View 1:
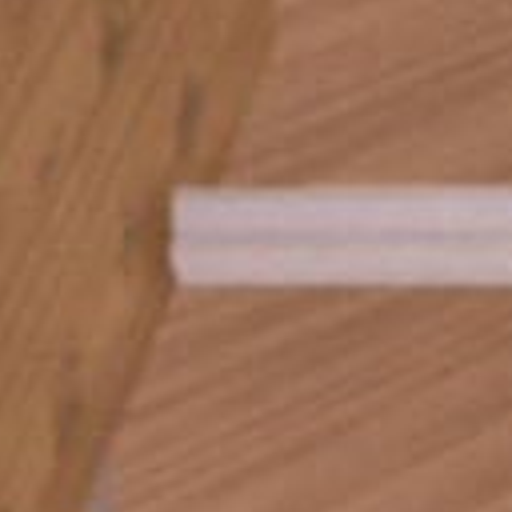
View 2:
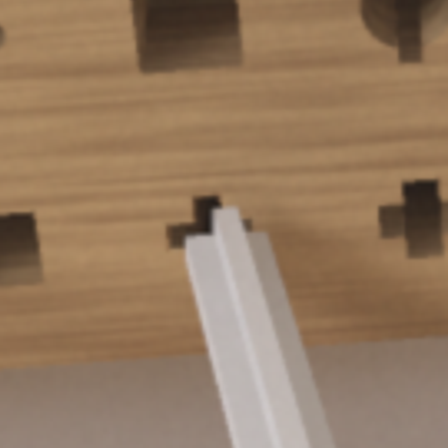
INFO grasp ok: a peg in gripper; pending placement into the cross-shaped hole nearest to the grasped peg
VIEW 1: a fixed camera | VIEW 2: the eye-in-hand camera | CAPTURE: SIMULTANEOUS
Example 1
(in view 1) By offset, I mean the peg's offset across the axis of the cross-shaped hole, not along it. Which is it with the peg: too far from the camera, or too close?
Too far from the camera, 0.9 mm.

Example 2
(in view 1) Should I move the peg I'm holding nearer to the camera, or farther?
I should move it nearer.

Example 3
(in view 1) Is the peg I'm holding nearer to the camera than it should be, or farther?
It's farther than it should be.

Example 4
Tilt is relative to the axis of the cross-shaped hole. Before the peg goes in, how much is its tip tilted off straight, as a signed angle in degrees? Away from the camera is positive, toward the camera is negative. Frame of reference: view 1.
-6.7°

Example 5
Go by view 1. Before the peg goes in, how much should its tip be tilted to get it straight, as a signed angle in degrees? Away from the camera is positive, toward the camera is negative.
+6.7°

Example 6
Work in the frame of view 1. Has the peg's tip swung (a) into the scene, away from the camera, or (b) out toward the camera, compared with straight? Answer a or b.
b

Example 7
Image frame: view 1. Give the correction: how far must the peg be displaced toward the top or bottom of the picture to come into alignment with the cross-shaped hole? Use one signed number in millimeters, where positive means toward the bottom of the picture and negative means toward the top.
+1.4 mm

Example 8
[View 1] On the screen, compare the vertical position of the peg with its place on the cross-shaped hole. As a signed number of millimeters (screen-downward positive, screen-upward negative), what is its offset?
-1.4 mm

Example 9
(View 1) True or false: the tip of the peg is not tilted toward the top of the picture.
True

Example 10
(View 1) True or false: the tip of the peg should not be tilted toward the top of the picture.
False
